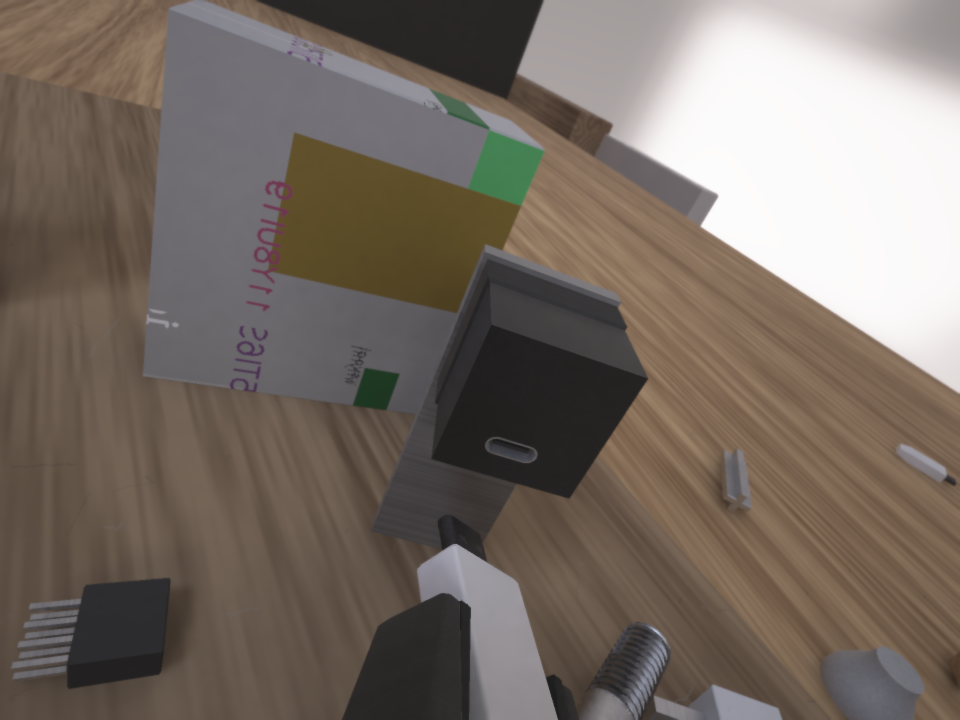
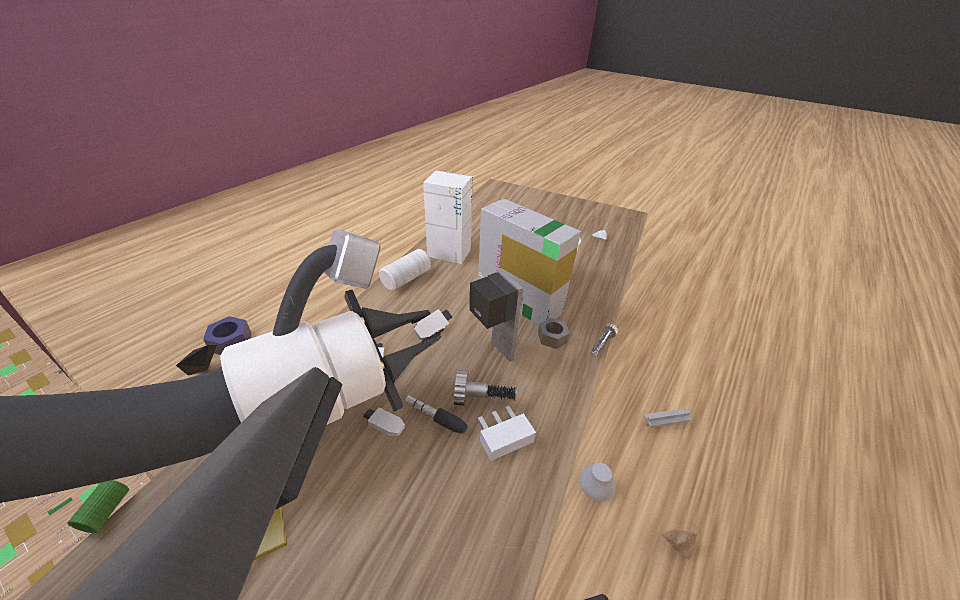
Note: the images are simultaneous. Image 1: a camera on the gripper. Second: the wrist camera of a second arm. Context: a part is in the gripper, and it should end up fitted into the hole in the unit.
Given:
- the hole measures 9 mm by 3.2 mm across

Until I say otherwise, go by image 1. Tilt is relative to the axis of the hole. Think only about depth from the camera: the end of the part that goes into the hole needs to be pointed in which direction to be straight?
Away from the camera
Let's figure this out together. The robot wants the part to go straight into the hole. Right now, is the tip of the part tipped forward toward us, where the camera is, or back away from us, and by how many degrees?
Forward toward us, 5.5 degrees.
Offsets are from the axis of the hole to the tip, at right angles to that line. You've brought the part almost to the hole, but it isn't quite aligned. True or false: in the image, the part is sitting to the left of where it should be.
True
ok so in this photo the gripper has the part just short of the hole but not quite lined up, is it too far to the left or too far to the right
too far to the left
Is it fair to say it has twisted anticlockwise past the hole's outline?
No
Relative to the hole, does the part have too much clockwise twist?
Yes.
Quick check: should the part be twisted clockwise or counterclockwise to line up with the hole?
counterclockwise
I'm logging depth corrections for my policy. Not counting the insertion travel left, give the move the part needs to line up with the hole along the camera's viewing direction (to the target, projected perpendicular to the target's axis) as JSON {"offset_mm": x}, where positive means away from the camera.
{"offset_mm": 4.4}
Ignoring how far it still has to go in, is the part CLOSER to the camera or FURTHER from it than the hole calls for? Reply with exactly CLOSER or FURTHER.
CLOSER
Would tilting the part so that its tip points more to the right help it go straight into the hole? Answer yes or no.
yes
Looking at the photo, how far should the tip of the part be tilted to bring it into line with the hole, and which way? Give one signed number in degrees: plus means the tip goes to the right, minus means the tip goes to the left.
12.0°
